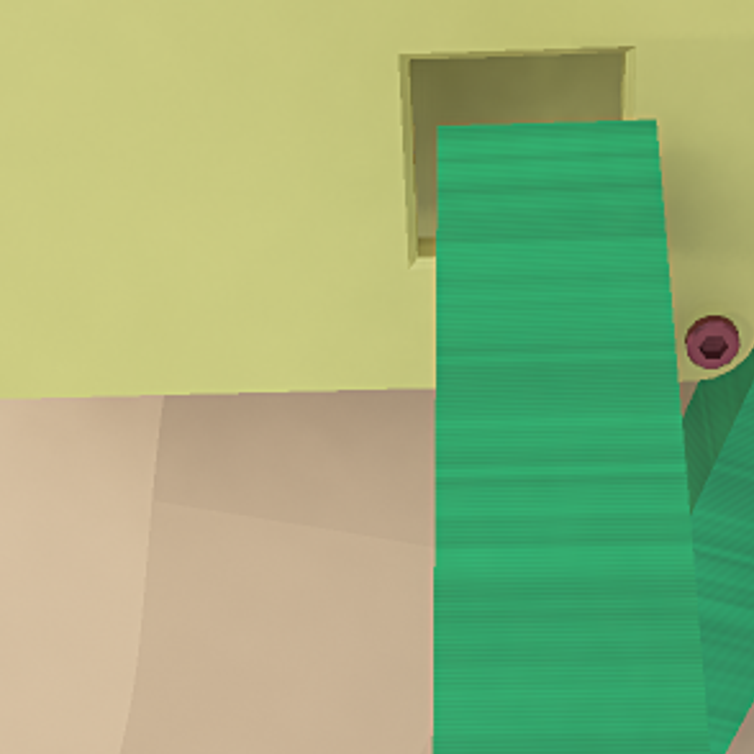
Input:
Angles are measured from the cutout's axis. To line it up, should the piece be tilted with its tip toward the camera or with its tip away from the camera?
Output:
Tilt it 16° with its tip away from the camera.

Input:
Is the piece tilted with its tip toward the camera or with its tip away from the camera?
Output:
It's tilted 16° with its tip toward the camera.

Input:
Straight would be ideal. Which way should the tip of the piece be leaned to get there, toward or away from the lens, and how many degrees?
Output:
Away from the lens, 16°

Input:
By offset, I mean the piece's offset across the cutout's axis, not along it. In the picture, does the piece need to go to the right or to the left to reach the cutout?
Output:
It needs to go to the left.
